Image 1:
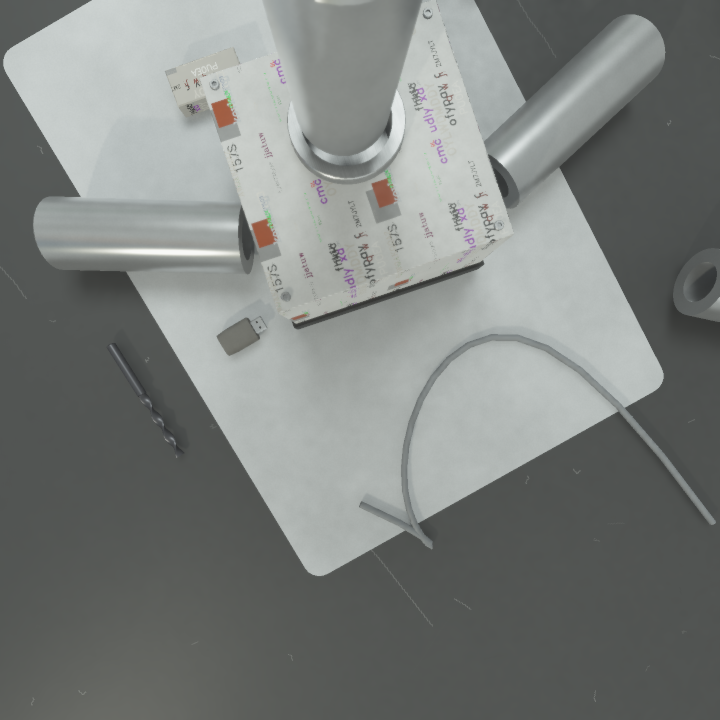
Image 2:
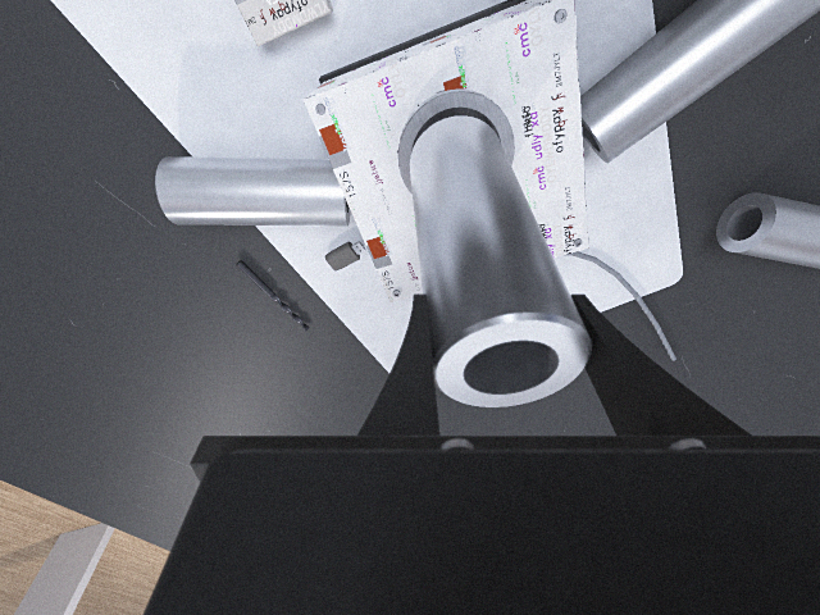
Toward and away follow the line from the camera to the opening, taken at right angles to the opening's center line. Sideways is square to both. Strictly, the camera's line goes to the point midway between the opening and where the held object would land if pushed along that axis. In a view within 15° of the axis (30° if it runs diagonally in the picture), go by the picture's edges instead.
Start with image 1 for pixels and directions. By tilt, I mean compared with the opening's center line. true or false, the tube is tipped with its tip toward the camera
false
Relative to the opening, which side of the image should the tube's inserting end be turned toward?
Right
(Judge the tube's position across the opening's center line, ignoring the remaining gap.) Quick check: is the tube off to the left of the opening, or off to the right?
It's off to the left.
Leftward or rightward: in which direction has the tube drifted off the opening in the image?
Leftward
